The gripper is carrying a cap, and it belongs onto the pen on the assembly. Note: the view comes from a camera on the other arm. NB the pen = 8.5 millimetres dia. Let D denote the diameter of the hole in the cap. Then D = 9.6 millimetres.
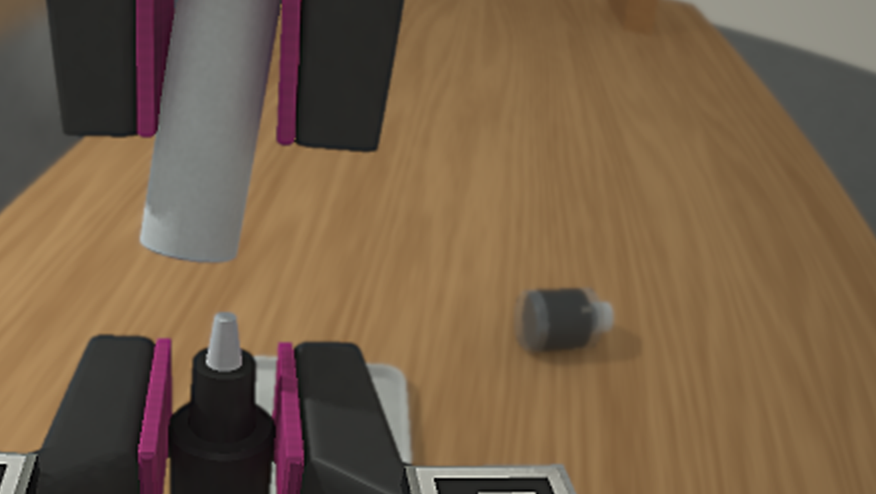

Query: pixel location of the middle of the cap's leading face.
(188,249)
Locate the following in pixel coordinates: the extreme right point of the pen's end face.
(236,317)
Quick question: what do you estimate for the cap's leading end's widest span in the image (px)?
98 px
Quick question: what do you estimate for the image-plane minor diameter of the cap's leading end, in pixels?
24 px
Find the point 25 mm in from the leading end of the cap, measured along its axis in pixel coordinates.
(223,35)
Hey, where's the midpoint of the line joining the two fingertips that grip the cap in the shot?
(221,128)
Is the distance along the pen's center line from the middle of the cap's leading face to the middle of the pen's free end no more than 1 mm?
No
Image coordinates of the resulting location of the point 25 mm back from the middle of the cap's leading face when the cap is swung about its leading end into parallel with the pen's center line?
(189,34)
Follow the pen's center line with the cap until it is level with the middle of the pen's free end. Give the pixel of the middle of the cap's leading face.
(188,294)
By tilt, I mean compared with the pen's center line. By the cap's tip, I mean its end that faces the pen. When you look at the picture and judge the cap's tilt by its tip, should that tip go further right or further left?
The tip should go further right.
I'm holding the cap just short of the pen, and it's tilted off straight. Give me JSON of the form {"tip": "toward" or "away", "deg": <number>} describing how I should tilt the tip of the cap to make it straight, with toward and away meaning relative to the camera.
{"tip": "away", "deg": 10}
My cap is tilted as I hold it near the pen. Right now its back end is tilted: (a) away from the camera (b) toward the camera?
a
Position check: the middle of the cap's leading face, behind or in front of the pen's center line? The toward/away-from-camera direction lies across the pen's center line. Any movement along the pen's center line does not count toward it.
Behind
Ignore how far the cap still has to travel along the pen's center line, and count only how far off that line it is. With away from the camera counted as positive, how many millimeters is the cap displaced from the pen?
5.5 mm
